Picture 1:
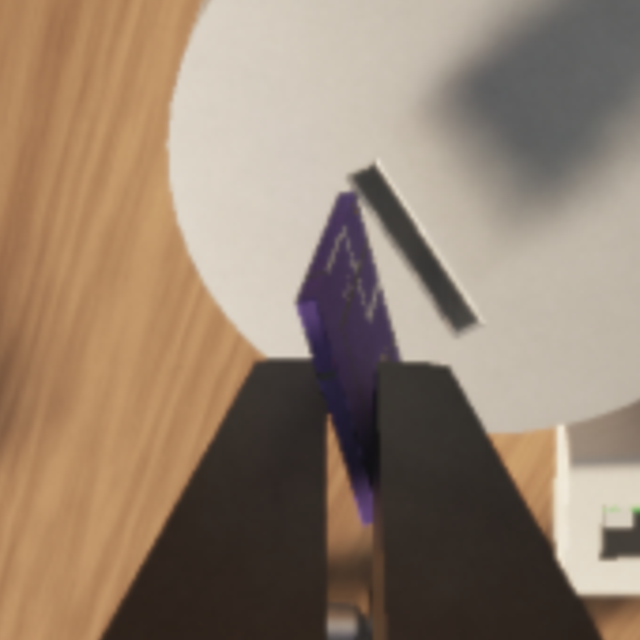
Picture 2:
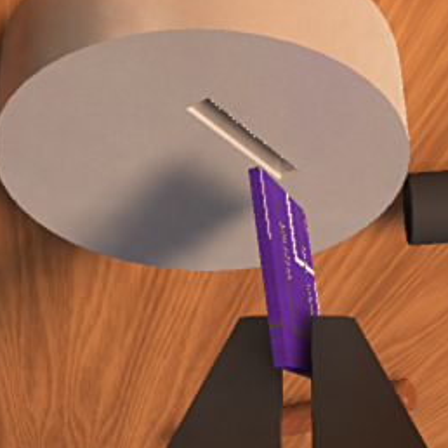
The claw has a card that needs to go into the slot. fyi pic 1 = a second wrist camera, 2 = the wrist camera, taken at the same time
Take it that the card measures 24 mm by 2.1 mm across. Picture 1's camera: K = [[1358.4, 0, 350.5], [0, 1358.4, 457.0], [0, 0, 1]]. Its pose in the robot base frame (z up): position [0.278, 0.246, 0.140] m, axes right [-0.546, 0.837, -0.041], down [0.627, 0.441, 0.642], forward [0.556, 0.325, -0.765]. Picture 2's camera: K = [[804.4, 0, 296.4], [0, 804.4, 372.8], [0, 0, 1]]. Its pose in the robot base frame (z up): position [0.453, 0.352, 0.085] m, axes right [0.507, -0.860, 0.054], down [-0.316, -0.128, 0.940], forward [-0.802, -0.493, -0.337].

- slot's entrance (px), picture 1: (417, 253)
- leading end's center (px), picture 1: (373, 290)
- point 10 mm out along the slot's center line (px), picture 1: (417, 299)
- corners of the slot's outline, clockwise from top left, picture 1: (350, 178), (375, 164), (480, 323), (456, 334)
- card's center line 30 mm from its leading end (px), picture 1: (342, 407)
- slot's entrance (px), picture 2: (247, 142)
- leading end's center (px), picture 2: (278, 191)
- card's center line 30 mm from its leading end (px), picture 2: (302, 362)
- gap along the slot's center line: 10 mm
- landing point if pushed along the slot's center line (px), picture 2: (276, 143)
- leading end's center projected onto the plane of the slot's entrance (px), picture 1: (376, 245)

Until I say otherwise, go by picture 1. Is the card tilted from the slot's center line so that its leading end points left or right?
right

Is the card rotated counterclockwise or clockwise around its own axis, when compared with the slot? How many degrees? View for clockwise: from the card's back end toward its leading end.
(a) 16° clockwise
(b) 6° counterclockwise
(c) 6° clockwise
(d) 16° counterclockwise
a

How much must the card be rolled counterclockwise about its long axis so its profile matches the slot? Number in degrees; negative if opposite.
+16

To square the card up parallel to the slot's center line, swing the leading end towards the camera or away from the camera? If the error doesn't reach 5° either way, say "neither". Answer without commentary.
towards

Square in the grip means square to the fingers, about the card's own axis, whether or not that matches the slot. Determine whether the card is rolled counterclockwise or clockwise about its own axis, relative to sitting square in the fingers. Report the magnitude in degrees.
counterclockwise, 18°
